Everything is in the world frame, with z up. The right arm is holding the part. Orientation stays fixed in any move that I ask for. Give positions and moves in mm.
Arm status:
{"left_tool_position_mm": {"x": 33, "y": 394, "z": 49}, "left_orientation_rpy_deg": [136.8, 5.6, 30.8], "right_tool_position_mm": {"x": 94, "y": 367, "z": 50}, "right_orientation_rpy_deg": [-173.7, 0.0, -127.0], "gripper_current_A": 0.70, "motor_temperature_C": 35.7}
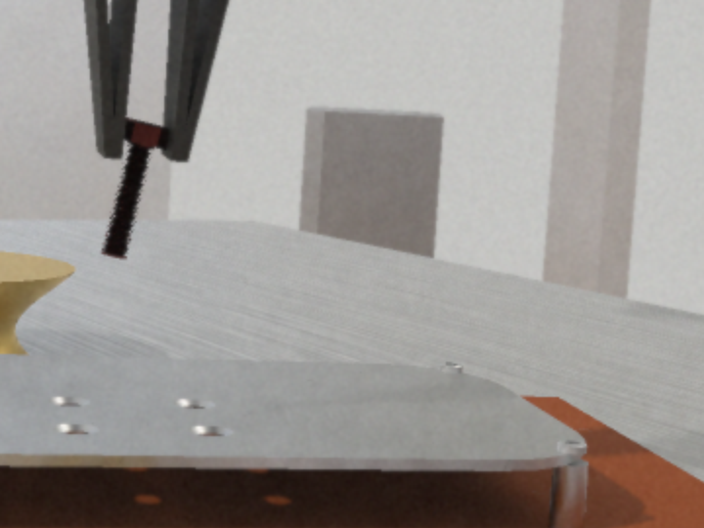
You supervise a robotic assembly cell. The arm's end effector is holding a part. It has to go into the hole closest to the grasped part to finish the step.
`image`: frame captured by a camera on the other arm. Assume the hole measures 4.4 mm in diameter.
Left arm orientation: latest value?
[136.8, 5.6, 30.8]
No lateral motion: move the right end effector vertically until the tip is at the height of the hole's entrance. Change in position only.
{"x": 0, "y": 0, "z": -24}
